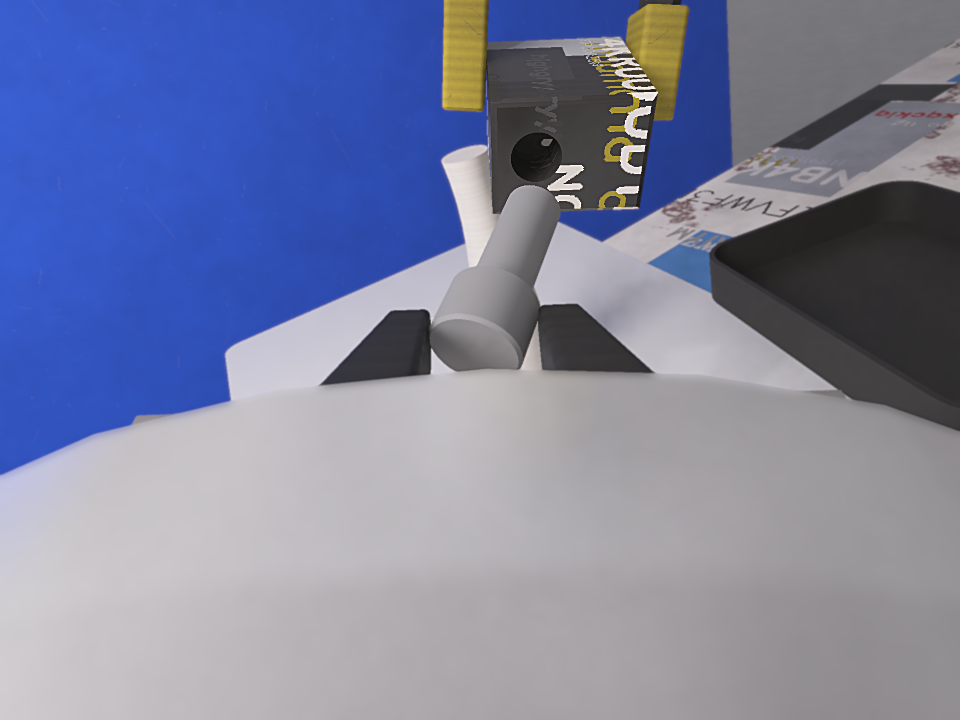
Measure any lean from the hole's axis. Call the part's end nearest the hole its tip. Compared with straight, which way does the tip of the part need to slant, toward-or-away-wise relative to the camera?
Away from the camera
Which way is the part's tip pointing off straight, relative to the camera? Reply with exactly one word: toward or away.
toward
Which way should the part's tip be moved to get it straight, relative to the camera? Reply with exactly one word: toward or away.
away
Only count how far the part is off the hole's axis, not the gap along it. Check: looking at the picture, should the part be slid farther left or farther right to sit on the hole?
Farther right
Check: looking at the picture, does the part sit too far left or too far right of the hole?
Too far left
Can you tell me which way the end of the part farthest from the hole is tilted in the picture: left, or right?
Left
